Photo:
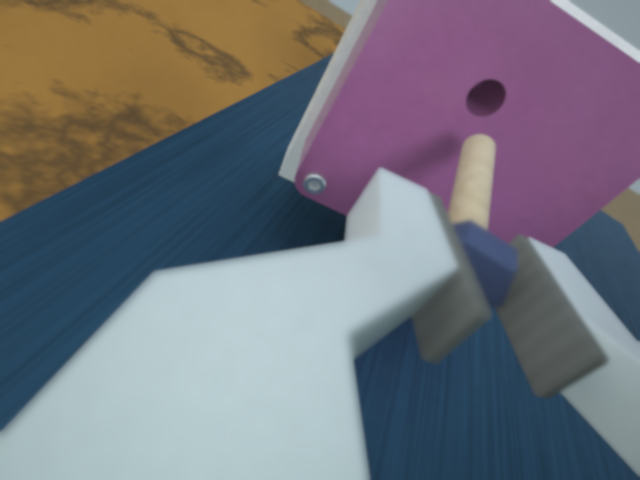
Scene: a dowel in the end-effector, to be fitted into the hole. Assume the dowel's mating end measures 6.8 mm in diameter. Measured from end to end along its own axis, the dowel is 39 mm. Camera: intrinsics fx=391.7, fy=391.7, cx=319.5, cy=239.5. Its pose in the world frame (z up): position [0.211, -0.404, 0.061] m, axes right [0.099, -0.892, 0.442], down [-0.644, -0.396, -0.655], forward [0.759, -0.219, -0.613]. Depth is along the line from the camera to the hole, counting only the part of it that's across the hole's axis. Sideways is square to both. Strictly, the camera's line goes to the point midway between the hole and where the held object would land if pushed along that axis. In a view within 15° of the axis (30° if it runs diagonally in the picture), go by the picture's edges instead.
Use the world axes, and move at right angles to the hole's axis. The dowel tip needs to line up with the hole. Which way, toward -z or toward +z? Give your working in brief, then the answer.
Move to the right ≈ 5.7 mm, along [0.00, -0.45, 0.89]
Move away from the viewer ≈ -5.3 mm, along [0.00, -0.89, -0.45]
z: 5.7 × 0.89 + -5.3 × -0.45 = 7.5 mm
Answer: +z
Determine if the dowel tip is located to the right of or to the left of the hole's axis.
left
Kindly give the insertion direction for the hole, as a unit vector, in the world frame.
[1.00, 0.00, 0.00]
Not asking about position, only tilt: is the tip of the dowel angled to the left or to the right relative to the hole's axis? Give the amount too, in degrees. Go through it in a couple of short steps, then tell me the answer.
Tip at (478, 148)
30 mm back along its center line: (464, 239)
If it were straight, that would be at (518, 237)
The difference has a component of 48.8 px to the left
At about 6.65 px/mm, that's 48.8 / 6.65 = 7.3 mm
Its tail end leans asin(7.3 / 30) = 14° that way, so its tip points to the right
Answer: 14° right
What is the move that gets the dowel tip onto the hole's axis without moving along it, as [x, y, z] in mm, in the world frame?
[0.0, 2.2, 7.5]
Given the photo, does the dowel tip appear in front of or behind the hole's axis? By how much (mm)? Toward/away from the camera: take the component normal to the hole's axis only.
5.3 mm behind
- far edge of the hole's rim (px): (493, 113)
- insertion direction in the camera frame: [0.10, -0.64, 0.76]
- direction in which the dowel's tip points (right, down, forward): [0.35, -0.66, 0.67]
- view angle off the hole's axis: 25°
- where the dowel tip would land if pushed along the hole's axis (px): (470, 131)
